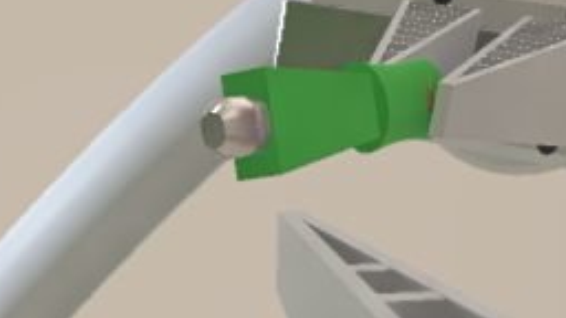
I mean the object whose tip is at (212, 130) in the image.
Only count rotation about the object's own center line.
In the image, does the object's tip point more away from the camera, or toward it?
toward

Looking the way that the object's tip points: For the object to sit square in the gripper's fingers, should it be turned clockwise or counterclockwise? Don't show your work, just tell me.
counterclockwise
